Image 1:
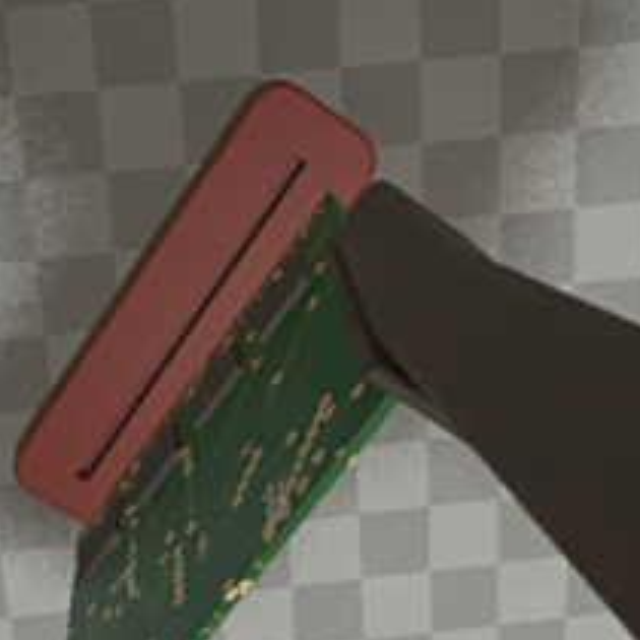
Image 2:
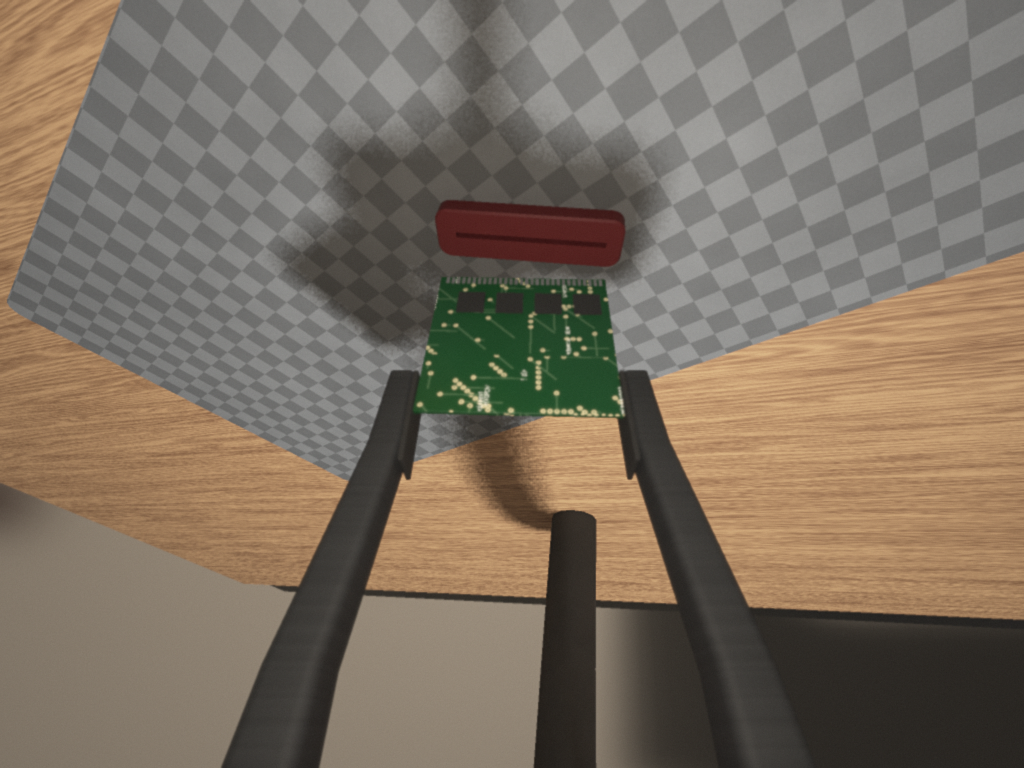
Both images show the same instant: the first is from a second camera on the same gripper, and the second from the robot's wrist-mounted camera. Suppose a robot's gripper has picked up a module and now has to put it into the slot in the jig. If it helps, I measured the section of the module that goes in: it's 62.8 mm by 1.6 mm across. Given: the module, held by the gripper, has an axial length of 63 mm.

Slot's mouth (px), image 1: (186, 325)
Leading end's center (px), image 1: (201, 373)
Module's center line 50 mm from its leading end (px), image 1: (216, 544)
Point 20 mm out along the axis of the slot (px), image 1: (196, 359)
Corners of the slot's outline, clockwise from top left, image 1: (294, 155), (306, 164), (87, 482), (75, 475)
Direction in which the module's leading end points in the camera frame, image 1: [-0.04, -0.42, 0.90]
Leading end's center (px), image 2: (523, 279)
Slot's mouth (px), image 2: (530, 240)
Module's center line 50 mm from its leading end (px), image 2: (519, 379)
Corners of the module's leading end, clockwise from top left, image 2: (444, 276), (602, 279), (601, 282), (444, 279)
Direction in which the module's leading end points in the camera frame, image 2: [0.03, -0.77, 0.63]
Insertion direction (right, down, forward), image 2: [0.12, -0.77, 0.62]
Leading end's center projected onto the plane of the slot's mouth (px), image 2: (530, 239)
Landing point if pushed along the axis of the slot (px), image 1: (188, 326)

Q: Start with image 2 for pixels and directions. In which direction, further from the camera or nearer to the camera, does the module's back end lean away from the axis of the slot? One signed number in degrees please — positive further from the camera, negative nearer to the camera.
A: -1.1

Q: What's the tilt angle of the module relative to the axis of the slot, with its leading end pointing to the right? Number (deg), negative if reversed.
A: -5.1

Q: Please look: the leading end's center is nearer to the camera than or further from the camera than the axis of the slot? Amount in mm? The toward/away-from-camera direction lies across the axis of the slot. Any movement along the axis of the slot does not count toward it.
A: Nearer, 0.3 mm
